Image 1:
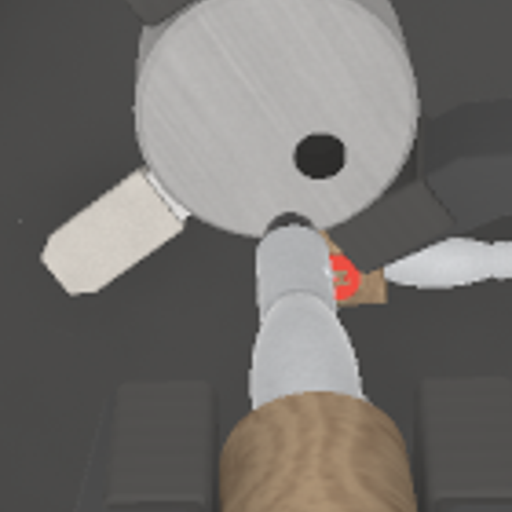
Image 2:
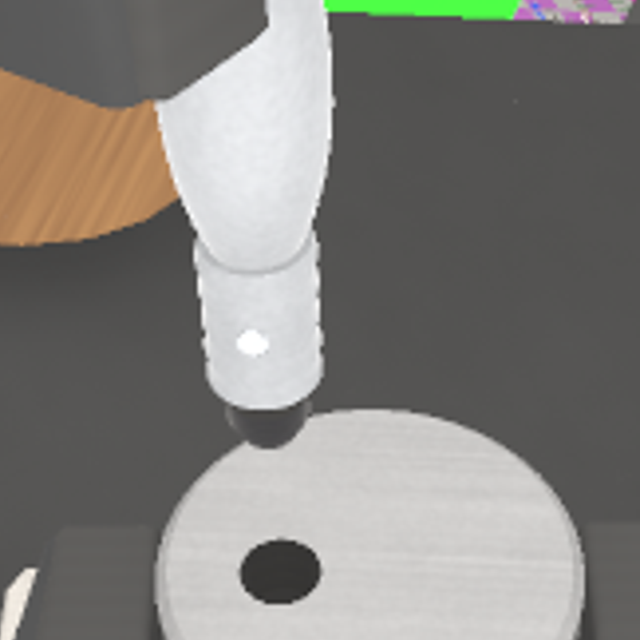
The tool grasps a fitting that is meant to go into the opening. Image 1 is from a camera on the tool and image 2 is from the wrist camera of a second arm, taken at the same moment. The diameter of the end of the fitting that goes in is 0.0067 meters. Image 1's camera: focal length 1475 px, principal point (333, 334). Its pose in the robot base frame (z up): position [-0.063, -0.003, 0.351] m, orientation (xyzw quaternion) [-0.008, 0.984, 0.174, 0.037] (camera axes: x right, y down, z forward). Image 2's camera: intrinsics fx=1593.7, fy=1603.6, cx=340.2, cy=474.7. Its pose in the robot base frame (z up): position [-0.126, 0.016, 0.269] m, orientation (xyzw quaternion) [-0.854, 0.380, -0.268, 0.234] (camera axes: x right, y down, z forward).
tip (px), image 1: (289, 228)
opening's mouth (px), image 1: (319, 156)
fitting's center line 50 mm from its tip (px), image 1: (315, 487)
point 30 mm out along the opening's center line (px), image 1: (337, 280)
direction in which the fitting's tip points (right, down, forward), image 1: [-0.08, -0.57, 0.82]
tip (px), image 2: (269, 428)
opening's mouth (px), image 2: (280, 571)
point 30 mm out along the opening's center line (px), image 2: (259, 312)
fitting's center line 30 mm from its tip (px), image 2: (246, 128)
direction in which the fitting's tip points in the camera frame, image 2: [0.02, 0.65, 0.76]
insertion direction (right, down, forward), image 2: [0.02, 0.66, 0.75]
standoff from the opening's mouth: 11 mm
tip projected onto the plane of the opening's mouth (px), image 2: (276, 516)
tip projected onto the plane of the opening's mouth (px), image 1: (285, 183)
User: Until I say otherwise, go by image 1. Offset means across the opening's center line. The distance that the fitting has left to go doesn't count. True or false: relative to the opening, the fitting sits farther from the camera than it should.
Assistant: True
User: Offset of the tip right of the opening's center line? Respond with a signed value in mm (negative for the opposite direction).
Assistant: -5
